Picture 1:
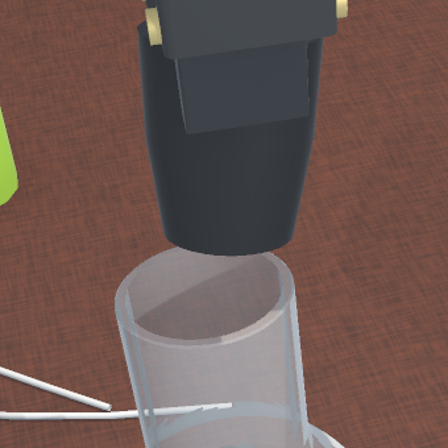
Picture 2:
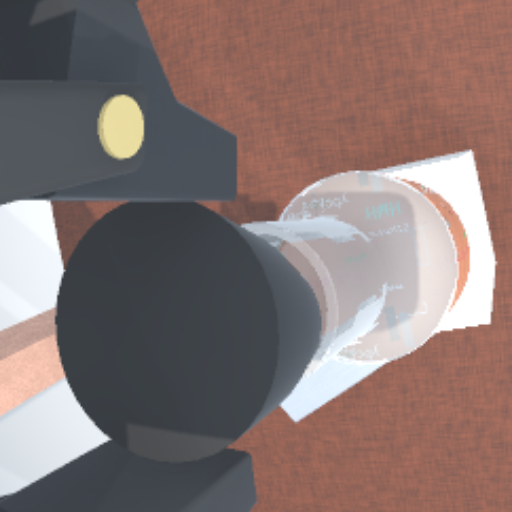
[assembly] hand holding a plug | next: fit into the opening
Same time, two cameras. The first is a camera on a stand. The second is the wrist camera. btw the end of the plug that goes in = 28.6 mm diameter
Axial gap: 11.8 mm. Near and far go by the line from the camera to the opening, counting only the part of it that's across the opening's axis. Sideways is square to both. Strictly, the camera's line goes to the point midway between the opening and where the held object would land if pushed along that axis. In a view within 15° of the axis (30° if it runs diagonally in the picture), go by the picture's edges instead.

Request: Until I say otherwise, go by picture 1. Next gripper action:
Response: Tilt the plug's back end 8° left and 11° closer to the camera, pivoting on its leading end. Shift the plug 6.0 mm left. Then slide it straight in.
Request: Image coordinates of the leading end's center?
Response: (228, 231)
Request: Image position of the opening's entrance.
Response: (203, 290)
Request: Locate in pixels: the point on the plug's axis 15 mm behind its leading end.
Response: (229, 148)
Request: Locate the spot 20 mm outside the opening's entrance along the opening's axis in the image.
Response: (188, 195)
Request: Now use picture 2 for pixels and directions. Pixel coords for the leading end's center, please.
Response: (257, 322)
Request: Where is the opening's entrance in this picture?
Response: (259, 306)
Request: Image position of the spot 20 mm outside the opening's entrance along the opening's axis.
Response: (202, 327)
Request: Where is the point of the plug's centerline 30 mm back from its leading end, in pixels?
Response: (173, 328)
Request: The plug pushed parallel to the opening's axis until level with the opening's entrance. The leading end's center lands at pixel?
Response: (286, 309)
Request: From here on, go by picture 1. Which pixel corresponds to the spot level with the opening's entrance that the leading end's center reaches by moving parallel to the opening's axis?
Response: (236, 285)
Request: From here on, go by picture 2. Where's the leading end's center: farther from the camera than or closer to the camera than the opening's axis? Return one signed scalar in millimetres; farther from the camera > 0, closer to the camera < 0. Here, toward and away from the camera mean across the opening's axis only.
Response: -5.5
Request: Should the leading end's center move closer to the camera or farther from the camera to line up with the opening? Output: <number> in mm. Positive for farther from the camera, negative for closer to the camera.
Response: 5.5
